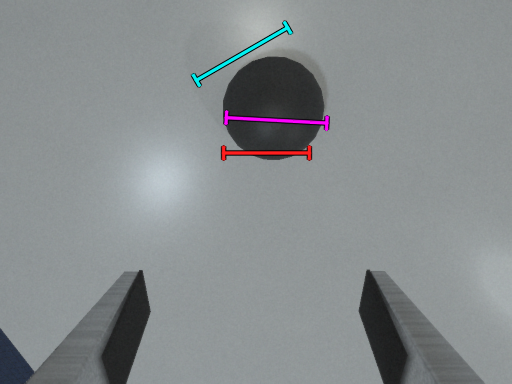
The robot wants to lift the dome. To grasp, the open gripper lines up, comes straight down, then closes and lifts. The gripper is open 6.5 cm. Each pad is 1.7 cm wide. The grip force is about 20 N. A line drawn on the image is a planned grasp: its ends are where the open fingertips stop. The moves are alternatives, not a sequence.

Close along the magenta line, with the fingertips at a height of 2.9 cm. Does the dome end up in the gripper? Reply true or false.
false

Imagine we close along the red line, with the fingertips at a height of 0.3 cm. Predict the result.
It slips out as the fingers close.

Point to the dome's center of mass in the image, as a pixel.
(274, 114)
